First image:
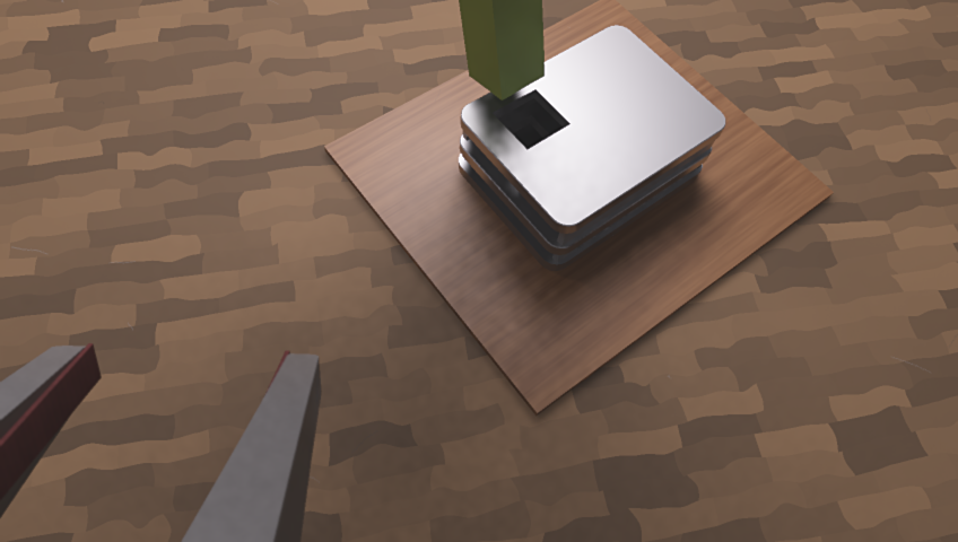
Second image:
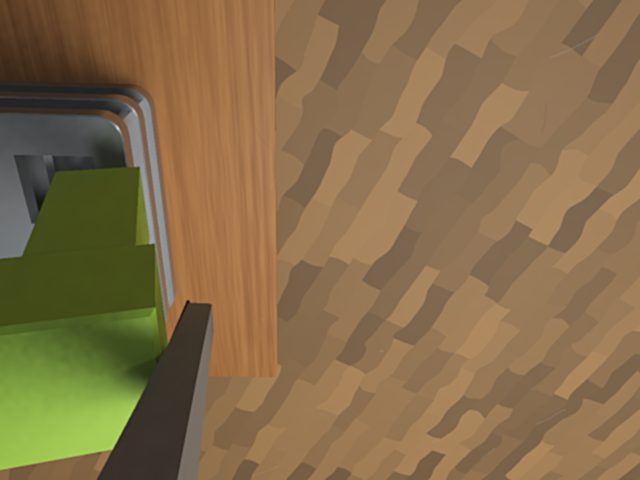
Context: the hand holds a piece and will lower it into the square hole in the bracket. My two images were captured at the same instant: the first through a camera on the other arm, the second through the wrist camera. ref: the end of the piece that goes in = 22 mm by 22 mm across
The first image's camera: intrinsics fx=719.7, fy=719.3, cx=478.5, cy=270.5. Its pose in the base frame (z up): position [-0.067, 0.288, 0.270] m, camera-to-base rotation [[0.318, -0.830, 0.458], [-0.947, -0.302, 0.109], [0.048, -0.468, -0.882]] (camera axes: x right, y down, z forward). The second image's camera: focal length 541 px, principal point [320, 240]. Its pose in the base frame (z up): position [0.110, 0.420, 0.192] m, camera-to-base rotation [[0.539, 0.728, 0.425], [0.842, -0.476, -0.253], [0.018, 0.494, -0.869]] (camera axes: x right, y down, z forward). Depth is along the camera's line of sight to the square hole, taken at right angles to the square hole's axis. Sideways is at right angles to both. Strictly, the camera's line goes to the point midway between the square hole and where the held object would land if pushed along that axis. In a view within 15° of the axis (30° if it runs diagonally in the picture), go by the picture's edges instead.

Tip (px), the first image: [506, 76]
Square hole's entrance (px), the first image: [531, 118]
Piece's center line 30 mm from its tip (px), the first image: [500, 8]
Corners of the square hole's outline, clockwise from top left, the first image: [492, 113], [535, 88], [571, 124], [527, 150]
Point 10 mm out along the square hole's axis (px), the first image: [534, 102]
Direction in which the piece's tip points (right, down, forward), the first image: [0.10, 0.63, 0.77]
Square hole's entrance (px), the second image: [61, 191]
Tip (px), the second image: [104, 204]
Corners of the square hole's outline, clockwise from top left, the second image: [13, 154], [92, 156], [105, 225], [31, 224]
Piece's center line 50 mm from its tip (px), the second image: [87, 305]
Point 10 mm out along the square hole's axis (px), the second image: [47, 205]
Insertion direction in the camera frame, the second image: [-0.02, -0.49, 0.87]
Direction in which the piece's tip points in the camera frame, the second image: [-0.26, -0.48, 0.84]
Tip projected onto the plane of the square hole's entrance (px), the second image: [116, 189]
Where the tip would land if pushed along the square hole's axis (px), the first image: [504, 93]
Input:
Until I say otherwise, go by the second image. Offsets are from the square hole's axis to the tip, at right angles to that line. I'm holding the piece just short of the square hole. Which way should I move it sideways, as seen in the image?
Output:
Left.
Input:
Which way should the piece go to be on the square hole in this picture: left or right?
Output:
left
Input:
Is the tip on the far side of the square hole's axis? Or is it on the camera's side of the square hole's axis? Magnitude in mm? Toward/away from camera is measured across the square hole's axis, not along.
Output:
Camera's side, 12.0 mm
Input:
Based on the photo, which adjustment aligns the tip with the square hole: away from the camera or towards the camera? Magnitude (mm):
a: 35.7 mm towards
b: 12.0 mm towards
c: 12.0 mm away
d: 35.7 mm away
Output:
c
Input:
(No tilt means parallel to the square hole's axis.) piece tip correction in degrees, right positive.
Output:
10
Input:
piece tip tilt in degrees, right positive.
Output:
-10
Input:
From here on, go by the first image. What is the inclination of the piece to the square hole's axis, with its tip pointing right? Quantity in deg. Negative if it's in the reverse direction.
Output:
10
